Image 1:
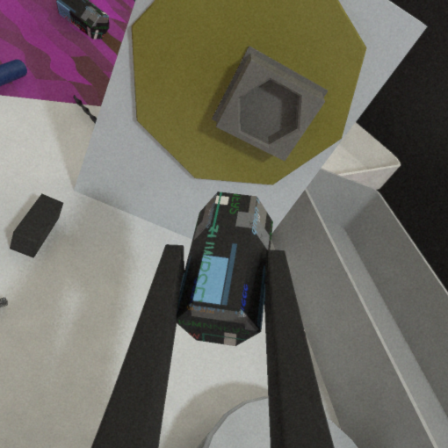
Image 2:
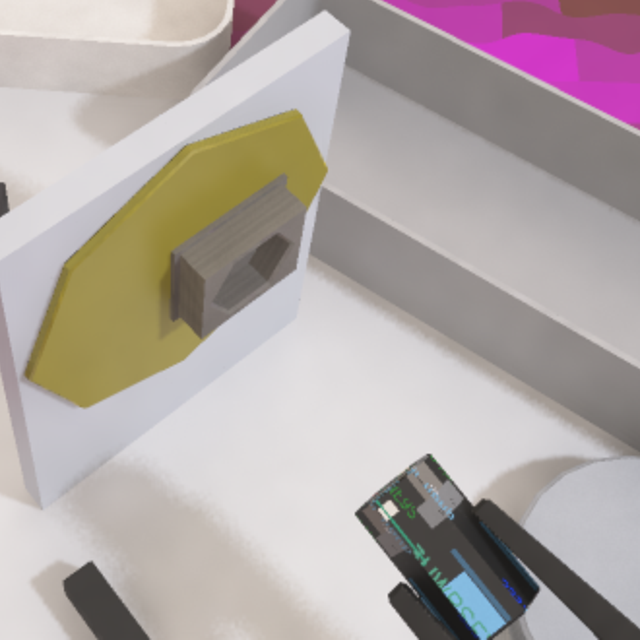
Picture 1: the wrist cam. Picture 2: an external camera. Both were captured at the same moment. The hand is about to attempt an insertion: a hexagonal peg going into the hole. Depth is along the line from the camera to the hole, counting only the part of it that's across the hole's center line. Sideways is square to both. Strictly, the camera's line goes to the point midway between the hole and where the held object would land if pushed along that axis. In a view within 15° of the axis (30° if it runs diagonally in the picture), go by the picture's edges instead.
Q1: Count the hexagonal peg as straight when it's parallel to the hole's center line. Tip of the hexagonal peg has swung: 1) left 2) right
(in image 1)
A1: 2

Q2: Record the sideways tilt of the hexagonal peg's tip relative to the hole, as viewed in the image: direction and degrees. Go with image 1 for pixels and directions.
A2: Right, 8°

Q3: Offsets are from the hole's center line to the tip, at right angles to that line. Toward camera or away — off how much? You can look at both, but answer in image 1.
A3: 8.6 mm away from the camera.

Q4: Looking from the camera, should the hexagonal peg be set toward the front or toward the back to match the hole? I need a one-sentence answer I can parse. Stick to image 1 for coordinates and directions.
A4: It should be set toward the front.

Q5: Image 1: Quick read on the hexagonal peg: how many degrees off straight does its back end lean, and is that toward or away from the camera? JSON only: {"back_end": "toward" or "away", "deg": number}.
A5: {"back_end": "away", "deg": 11}

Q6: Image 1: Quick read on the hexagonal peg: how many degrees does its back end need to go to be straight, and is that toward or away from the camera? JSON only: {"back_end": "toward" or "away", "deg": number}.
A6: {"back_end": "toward", "deg": 11}

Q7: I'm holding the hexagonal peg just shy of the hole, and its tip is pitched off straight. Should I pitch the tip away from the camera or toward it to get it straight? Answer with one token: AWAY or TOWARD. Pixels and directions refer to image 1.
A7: AWAY

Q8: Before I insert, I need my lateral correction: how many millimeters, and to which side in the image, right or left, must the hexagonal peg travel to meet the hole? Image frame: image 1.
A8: 15.1 mm, right
